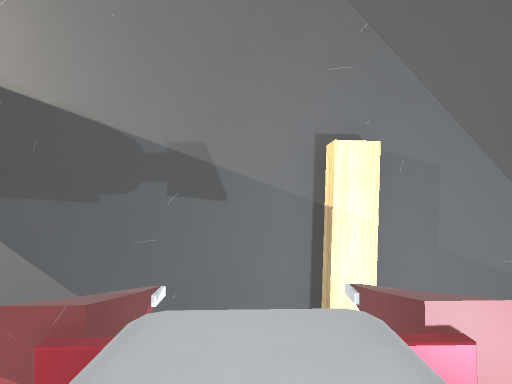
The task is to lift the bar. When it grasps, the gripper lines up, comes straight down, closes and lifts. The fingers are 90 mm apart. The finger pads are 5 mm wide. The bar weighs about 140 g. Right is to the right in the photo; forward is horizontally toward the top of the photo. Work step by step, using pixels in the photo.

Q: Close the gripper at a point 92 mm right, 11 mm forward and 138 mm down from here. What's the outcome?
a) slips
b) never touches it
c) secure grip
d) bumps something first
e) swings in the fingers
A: Open fingertips: (302, 233) and (395, 232)
Their height above the table: 15 mm
Way in: clear.
The fingers overlap it by 16 mm from their tips.
Width at the pads: 42 mm
Once gripped, the pads press on it head-on.
Weight: about 140 g
Center of mass: (349, 232), 1 mm horizontally from the middle of where it's gripped
The pads can hold that.
Answer: c
